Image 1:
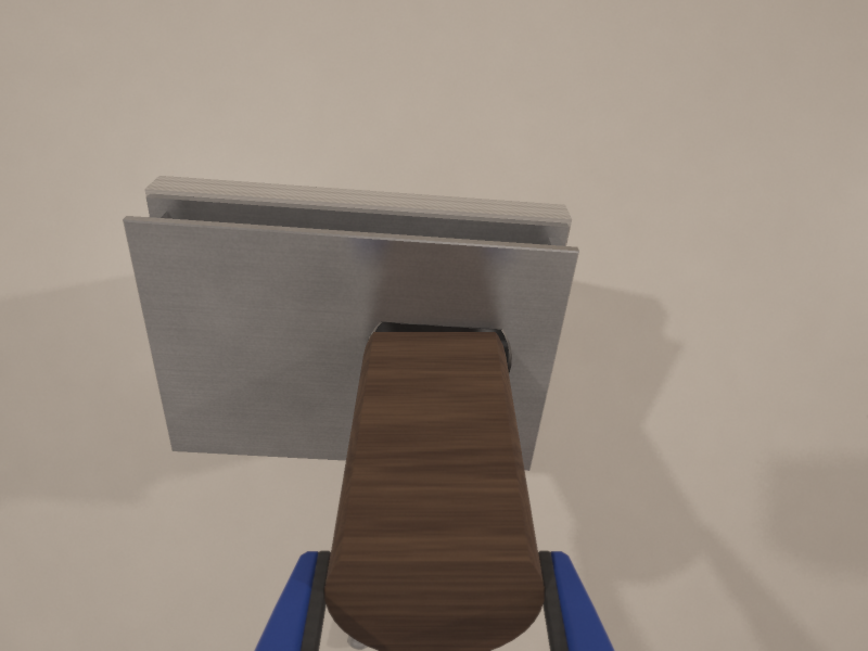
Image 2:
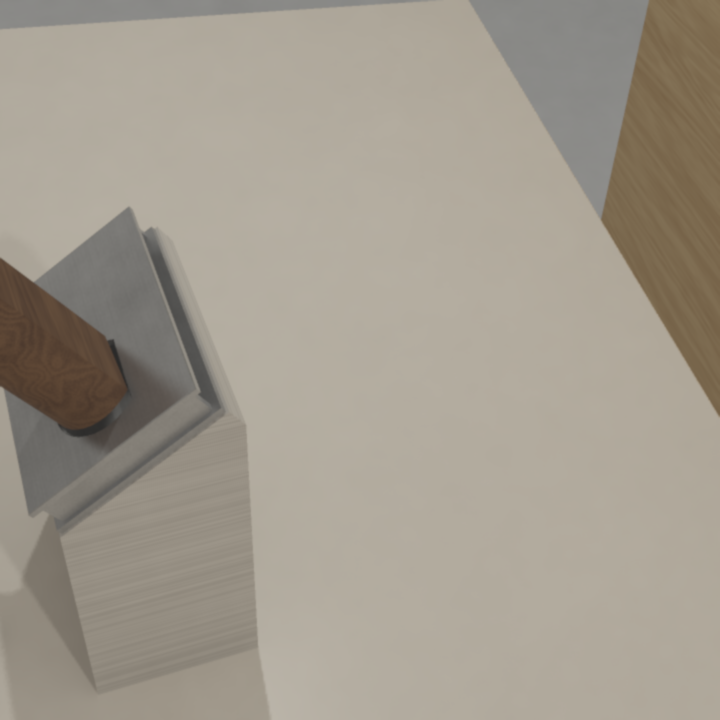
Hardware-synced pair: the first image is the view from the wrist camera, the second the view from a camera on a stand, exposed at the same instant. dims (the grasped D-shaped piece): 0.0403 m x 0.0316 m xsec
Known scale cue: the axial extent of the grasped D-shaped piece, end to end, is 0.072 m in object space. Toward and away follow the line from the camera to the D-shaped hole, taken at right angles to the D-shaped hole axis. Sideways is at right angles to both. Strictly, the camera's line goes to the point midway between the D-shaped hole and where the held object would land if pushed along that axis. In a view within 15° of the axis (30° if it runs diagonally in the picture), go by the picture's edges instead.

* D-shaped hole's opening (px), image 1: [438, 361]
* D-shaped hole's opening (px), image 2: [97, 387]
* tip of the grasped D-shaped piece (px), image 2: [93, 381]

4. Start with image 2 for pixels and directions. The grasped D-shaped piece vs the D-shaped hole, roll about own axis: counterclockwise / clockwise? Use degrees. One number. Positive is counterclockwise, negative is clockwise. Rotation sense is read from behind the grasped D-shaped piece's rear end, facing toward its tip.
4.3
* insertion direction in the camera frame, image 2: [0.50, 0.48, 0.72]
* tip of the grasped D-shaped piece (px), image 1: [434, 365]
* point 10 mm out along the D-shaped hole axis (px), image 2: [79, 374]
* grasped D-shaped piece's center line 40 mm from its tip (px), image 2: [16, 327]
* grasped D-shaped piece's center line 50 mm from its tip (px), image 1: [434, 505]
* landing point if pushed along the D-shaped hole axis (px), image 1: [434, 360]
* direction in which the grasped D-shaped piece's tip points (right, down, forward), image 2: [0.50, 0.48, 0.72]

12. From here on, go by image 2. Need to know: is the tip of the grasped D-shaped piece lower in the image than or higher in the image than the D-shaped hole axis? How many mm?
higher, 0.8 mm

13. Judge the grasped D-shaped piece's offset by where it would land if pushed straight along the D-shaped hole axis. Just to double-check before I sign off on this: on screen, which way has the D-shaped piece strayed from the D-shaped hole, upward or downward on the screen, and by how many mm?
Upward, 0.8 mm

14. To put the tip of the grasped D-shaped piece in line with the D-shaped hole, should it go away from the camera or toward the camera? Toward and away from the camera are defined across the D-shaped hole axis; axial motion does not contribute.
toward

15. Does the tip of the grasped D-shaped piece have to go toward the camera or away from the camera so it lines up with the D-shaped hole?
toward
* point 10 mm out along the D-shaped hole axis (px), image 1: [438, 383]
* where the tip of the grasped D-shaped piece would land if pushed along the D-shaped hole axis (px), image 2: [97, 384]
